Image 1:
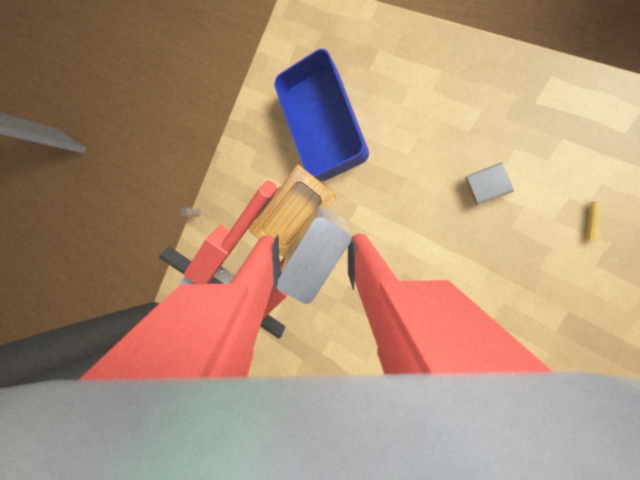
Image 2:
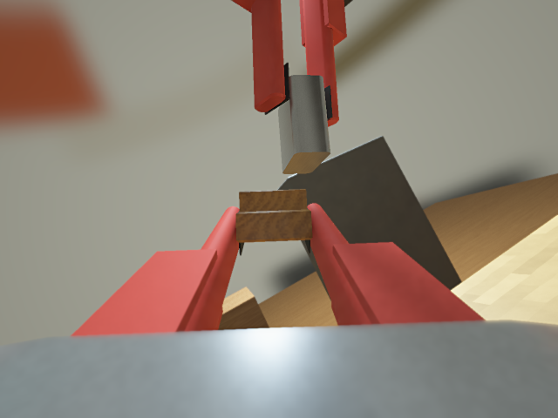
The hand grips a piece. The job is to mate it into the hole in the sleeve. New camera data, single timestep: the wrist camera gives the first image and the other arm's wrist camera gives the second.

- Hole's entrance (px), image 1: (291, 215)
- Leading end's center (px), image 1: (314, 240)
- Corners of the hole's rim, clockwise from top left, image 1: (298, 180), (323, 200), (284, 249), (259, 230)
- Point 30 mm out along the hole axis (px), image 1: (287, 225)
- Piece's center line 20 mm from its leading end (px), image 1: (313, 249)
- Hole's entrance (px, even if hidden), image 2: (272, 199)
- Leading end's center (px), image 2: (304, 164)
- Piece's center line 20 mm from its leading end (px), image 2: (301, 131)
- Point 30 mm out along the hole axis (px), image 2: (270, 149)
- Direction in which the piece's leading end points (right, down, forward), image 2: [0.07, 0.99, -0.12]
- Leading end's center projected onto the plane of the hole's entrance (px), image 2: (305, 198)
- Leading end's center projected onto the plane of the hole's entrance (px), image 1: (313, 232)

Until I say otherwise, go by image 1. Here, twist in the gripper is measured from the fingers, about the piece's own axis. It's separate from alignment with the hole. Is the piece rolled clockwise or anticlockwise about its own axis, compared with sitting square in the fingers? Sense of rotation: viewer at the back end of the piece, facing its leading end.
Clockwise

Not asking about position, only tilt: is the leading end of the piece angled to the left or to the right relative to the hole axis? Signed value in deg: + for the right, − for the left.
1.4

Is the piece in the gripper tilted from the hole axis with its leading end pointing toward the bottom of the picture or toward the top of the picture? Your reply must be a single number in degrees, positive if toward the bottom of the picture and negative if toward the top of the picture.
0.9

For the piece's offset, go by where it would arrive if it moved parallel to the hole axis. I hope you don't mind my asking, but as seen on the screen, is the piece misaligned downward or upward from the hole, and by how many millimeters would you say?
Downward, 11.6 mm

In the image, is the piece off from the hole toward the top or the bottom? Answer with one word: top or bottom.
bottom

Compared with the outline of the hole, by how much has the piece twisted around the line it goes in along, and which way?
Anticlockwise, 7.9°.

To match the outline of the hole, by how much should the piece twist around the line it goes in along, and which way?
Clockwise, 7.9°.
